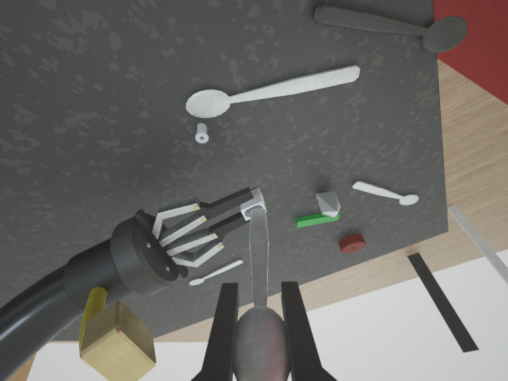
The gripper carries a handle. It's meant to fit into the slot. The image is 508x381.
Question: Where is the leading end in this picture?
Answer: [258, 209]
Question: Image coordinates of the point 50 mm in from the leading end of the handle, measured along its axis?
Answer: [258, 235]
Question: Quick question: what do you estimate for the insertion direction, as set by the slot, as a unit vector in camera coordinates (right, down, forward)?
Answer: [-0.10, -0.40, 0.91]
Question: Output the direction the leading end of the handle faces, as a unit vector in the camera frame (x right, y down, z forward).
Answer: [-0.01, -0.35, 0.94]
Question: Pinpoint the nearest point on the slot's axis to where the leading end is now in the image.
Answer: [253, 211]
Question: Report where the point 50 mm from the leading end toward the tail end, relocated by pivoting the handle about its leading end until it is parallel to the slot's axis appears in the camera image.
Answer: [263, 238]
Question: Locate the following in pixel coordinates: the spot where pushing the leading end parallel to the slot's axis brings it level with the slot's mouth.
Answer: [258, 209]
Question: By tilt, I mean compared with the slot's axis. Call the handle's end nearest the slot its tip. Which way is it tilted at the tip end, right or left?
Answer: right
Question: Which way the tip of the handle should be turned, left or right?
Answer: It should be turned to the left.
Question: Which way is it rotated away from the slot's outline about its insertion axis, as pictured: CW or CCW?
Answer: CW
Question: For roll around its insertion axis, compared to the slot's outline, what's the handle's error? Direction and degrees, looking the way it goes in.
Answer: Clockwise 24°
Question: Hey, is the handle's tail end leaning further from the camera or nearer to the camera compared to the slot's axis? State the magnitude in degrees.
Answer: Nearer, 4 deg
